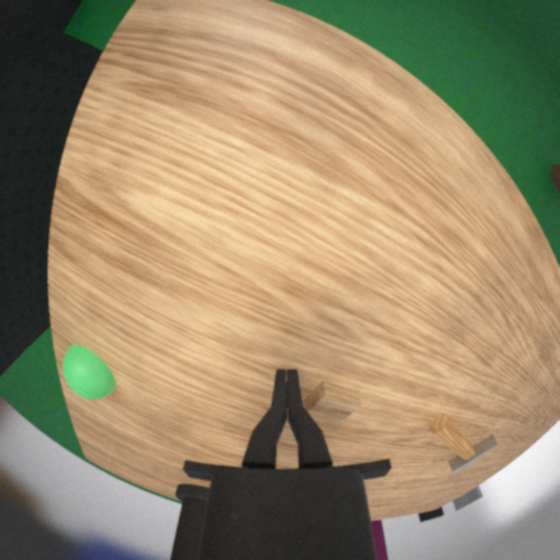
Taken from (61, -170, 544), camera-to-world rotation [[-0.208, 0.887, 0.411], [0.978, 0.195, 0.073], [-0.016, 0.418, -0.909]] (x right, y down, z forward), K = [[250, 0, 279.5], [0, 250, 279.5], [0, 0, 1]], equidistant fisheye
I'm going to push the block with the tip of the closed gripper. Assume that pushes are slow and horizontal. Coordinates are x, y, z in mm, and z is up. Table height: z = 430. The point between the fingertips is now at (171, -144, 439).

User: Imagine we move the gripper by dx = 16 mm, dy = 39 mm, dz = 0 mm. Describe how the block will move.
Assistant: It slides, and turns clockwise by about 30° (seen from above).

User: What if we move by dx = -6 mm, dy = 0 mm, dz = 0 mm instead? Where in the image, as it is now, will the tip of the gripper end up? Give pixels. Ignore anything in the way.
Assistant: (289, 371)

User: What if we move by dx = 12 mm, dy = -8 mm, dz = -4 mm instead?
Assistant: (270, 383)
